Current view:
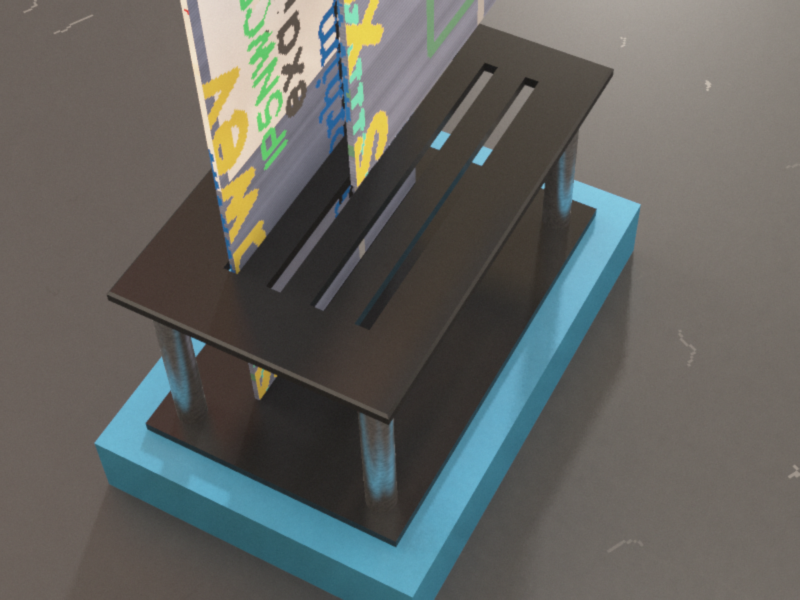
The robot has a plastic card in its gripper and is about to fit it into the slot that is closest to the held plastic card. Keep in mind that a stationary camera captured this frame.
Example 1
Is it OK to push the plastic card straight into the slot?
Yes. It's lined up and straight, so push it straight in.

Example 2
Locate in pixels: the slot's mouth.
(452, 194)

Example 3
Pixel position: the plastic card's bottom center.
(453, 54)

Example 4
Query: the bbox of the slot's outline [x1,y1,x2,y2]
[354, 76, 539, 330]

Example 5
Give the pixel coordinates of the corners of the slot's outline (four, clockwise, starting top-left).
(525, 76), (539, 81), (369, 330), (354, 323)

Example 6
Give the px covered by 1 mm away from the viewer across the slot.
5.0

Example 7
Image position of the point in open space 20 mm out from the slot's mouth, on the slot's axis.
(453, 98)

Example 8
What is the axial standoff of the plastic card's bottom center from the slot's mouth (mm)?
28.3 mm

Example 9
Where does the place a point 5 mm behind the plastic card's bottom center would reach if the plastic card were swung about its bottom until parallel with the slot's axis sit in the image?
(453, 25)
